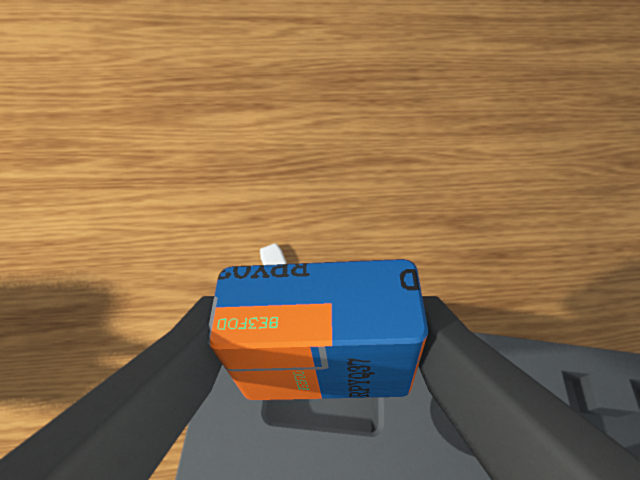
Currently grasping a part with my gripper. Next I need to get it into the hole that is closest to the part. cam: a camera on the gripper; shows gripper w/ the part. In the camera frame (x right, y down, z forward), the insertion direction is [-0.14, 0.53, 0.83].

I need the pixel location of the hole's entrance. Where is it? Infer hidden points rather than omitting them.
x=324, y=398

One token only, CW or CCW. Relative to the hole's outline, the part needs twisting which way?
CW

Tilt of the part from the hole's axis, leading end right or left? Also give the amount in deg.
right, 12°

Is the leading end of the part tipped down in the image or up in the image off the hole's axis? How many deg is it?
down, 6°

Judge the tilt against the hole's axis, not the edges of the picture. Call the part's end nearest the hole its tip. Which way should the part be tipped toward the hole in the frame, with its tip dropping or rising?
rising

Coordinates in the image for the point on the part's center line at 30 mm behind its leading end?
x=318, y=315

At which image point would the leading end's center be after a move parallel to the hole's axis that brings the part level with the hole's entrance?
x=303, y=404

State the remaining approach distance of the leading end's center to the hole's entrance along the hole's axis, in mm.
Can't tell exactly when looking along the axis: roughly 51 to 72 mm. A side view would settle it.

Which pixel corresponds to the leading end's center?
x=326, y=362

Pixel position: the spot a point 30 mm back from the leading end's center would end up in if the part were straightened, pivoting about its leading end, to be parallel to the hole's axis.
x=344, y=327

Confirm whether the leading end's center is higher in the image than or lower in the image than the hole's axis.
lower

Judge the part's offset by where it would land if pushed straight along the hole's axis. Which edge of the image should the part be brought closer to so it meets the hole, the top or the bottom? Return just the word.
top
